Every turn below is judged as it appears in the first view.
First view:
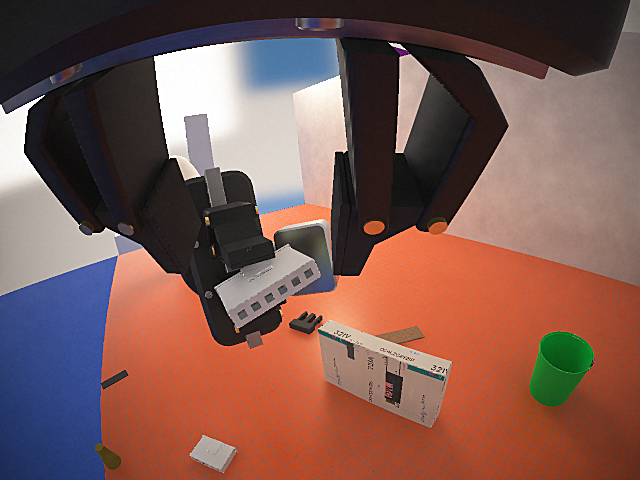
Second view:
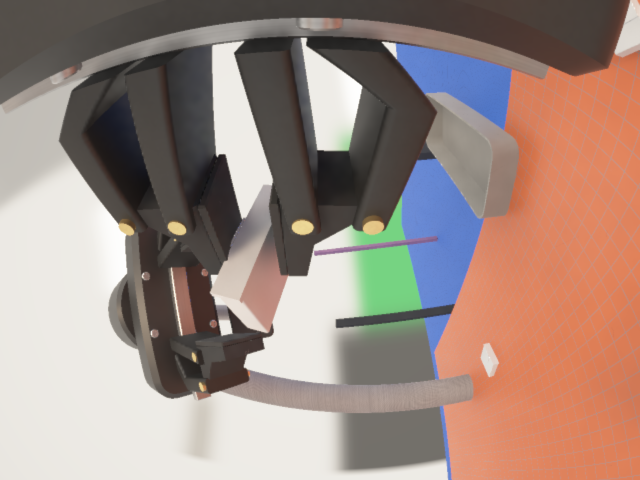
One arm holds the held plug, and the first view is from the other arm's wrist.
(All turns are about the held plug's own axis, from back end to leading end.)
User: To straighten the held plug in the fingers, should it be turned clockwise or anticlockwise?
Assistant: clockwise
